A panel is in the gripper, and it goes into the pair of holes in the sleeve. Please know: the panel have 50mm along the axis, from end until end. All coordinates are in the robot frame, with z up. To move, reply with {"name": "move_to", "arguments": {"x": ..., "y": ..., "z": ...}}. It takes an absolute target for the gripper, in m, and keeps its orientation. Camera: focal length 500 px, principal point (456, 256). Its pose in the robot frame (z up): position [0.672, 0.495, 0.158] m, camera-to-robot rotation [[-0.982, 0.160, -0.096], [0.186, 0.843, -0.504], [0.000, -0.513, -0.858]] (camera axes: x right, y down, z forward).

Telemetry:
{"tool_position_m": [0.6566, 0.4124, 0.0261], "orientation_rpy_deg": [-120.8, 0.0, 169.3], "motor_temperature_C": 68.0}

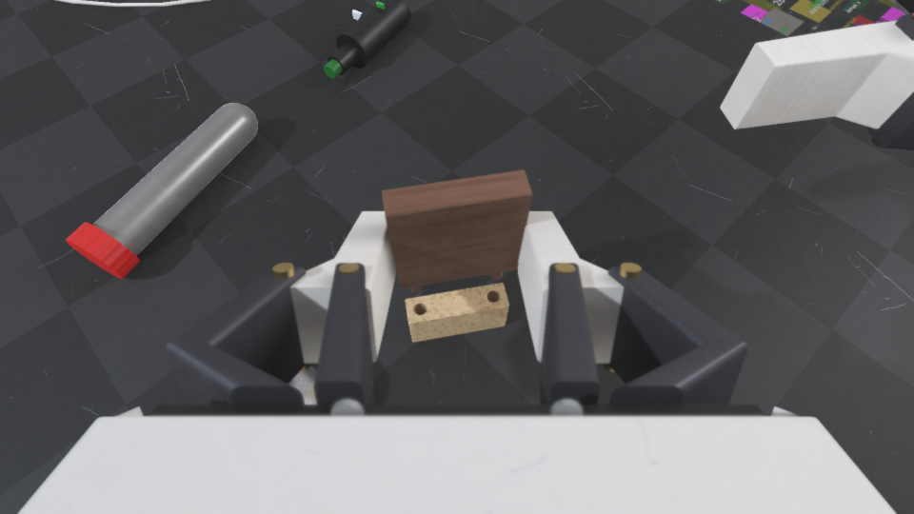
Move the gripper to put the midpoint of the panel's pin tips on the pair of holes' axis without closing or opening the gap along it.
{"name": "move_to", "arguments": {"x": 0.6566, "y": 0.4125, "z": 0.0261}}
